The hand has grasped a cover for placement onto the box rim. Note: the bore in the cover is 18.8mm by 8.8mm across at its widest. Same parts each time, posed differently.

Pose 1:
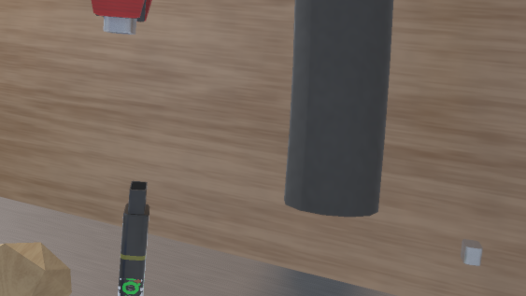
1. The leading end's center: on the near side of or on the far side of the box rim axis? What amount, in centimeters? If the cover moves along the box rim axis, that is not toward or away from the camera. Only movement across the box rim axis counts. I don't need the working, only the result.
Far side, 0.48 cm
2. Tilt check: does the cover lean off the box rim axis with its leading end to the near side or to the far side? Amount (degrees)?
Near side, 3°
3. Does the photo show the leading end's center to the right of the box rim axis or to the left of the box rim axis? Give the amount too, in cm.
Left, 1.25 cm

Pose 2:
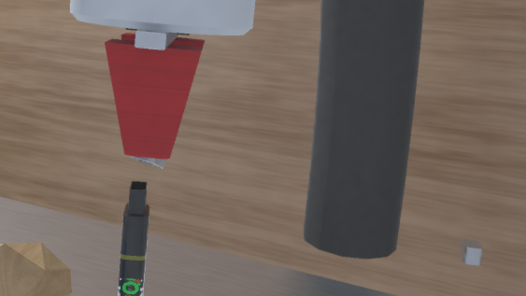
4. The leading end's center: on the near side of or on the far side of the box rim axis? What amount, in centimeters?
Near side, 0.18 cm
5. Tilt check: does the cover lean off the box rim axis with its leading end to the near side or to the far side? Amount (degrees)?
Near side, 14°
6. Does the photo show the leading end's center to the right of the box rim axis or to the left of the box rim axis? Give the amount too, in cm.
Right, 0.26 cm
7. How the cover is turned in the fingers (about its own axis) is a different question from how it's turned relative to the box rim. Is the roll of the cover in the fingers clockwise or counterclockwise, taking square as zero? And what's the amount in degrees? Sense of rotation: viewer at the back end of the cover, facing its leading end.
Clockwise, 14°

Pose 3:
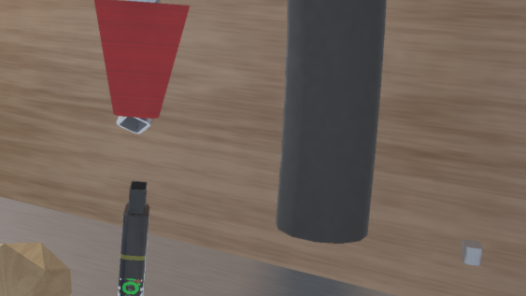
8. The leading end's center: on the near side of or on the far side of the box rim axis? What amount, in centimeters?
Far side, 0.14 cm
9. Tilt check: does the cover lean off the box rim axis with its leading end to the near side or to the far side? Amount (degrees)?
Near side, 26°
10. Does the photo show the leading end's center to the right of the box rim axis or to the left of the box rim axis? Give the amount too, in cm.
Left, 0.43 cm
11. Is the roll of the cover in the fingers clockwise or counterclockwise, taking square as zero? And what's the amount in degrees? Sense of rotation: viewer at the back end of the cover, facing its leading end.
Counterclockwise, 8°

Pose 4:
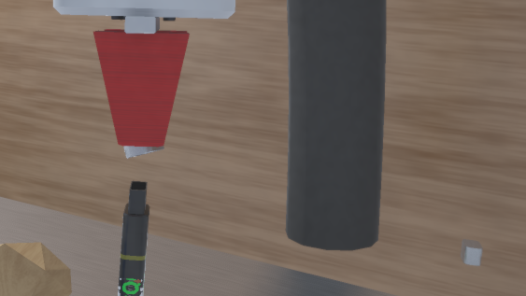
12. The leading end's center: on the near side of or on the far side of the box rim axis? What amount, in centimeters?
Near side, 0.01 cm
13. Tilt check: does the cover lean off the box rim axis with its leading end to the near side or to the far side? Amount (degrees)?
Near side, 11°
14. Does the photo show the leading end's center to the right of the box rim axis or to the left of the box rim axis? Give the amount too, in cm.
Right, 0.21 cm
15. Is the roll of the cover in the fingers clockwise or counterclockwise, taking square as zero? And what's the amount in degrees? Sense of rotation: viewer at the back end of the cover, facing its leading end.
Clockwise, 14°

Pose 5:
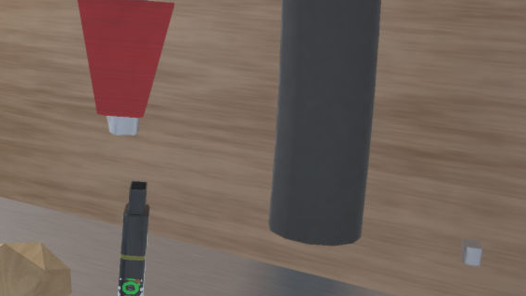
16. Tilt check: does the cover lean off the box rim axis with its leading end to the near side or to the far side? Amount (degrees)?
Far side, 15°
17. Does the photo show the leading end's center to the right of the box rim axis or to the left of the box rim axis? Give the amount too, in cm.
Left, 0.88 cm
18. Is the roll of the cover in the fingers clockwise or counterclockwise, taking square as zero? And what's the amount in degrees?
Counterclockwise, 10°

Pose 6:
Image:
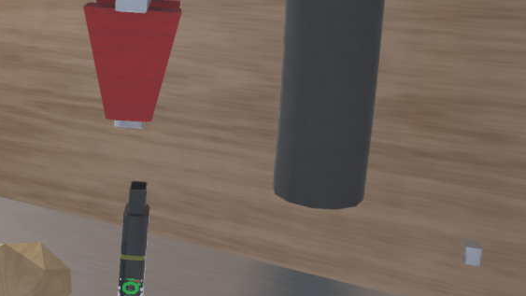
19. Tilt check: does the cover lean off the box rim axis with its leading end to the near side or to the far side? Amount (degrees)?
Near side, 6°
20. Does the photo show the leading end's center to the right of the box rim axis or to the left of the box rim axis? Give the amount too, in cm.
Left, 0.57 cm
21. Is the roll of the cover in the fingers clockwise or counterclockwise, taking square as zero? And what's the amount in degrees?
0°

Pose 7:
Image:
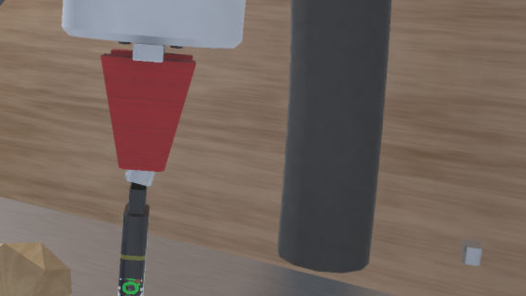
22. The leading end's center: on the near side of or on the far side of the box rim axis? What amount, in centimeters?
Far side, 0.22 cm
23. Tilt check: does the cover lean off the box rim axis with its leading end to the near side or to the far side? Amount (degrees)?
Far side, 7°
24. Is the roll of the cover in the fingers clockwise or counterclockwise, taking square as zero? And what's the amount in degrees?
Counterclockwise, 1°

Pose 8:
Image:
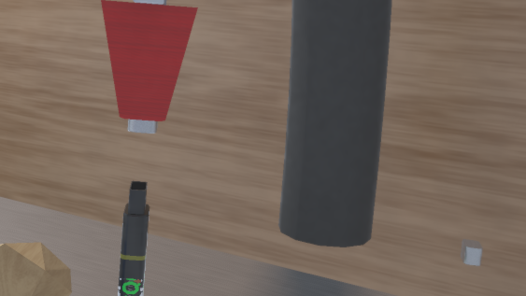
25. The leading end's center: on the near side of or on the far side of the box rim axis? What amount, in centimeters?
0.00 cm
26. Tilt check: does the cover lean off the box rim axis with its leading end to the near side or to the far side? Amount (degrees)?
0°
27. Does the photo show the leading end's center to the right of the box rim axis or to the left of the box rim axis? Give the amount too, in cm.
0.00 cm
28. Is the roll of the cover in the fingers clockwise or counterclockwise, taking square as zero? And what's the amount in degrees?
0°
